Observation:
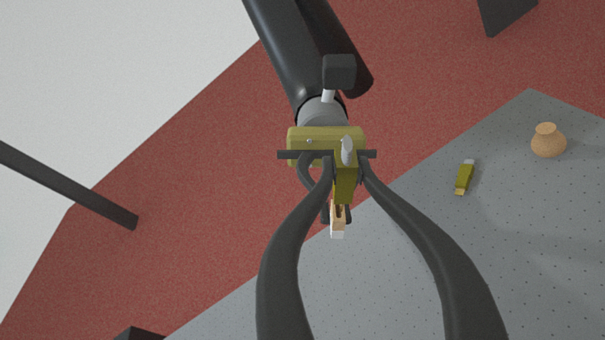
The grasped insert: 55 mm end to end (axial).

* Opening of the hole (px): (338, 209)
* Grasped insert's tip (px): (340, 204)
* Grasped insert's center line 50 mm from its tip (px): (346, 149)
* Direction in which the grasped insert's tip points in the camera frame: [0.04, 0.64, 0.77]
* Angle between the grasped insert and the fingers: 66 deg
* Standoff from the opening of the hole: 2.7 mm
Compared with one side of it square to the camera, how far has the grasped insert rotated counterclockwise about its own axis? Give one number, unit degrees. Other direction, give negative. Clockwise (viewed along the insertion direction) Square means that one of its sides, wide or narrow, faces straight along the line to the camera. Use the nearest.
9
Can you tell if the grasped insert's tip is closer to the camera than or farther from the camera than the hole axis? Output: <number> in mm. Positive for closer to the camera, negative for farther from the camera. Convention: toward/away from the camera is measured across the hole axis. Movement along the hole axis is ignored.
-2.0
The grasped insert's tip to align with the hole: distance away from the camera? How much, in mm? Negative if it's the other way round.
-2.0
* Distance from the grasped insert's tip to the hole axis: 2.3 mm
